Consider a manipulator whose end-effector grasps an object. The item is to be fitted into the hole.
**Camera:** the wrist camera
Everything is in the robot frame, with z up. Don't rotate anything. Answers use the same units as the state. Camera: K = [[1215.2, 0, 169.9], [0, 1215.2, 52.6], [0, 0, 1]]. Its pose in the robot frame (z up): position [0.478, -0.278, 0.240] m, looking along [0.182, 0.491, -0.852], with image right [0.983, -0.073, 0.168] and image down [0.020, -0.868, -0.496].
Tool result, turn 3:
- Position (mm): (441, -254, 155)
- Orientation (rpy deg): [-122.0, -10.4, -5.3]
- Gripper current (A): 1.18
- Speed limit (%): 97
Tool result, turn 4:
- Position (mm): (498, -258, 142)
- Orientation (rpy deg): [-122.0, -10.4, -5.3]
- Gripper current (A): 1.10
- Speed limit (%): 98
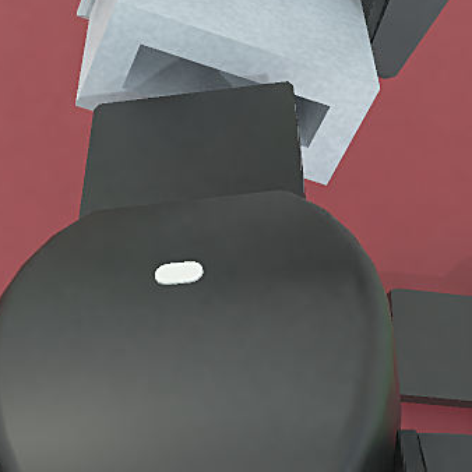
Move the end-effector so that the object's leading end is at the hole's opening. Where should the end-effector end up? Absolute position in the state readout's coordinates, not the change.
(502, -256, 141)
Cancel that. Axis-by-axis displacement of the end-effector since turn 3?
(57, -4, -13)
